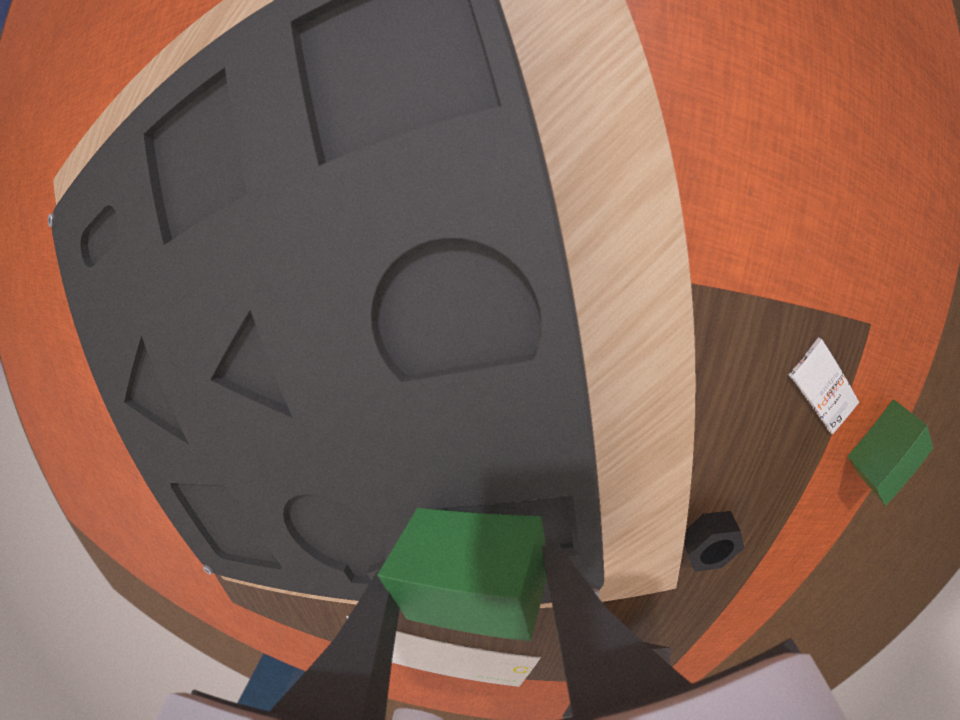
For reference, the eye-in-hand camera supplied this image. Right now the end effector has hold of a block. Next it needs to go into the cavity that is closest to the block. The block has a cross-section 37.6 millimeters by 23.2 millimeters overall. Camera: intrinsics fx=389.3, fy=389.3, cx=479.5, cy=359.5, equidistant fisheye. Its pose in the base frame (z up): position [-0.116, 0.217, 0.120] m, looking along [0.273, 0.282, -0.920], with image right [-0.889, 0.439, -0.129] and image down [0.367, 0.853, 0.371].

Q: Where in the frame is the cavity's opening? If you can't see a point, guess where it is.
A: (510, 534)

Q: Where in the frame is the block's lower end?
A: (483, 538)

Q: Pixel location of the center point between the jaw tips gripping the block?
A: (469, 565)

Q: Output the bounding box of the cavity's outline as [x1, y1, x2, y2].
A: [442, 500, 573, 560]

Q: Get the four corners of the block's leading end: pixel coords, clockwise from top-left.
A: (417, 507), (541, 515), (549, 565), (438, 555)

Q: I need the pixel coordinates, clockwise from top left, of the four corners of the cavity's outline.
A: (442, 512), (566, 500), (573, 551), (462, 560)

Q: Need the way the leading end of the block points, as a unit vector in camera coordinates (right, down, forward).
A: [0.29, -0.41, 0.86]

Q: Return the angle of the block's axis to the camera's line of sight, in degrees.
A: 53

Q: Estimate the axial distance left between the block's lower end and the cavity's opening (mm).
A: 7.1

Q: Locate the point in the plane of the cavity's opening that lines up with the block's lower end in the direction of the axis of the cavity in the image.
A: (486, 522)

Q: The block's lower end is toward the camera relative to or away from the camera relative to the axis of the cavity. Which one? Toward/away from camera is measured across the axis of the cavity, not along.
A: Toward

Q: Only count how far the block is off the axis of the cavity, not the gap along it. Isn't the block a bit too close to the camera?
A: Yes

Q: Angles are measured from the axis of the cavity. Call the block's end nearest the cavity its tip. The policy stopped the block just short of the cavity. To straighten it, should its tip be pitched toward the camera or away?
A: Its tip should be pitched away from the camera.

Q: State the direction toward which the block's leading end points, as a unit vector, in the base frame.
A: [-0.17, 0.02, -0.98]

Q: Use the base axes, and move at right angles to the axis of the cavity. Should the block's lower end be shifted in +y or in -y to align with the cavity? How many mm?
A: 7.7 mm +y

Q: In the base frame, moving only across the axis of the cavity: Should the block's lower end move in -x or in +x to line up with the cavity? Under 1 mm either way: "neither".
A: -x

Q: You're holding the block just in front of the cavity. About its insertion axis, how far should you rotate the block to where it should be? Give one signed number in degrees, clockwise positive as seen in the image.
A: -2°

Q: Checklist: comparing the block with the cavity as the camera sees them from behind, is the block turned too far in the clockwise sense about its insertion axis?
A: Yes

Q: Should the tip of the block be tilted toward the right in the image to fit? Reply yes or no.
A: no

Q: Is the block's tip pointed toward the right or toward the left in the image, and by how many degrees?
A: Toward the right, 9°

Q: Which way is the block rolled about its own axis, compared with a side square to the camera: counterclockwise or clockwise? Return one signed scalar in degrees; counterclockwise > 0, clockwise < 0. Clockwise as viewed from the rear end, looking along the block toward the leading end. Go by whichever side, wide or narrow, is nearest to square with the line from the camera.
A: 25
